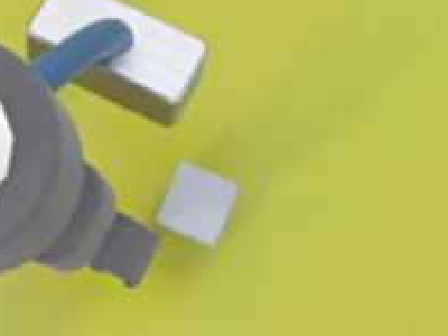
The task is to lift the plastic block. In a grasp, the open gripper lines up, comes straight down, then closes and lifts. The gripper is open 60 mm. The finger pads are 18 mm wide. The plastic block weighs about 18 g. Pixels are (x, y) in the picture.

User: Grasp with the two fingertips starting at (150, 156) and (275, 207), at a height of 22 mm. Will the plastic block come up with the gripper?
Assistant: Yes
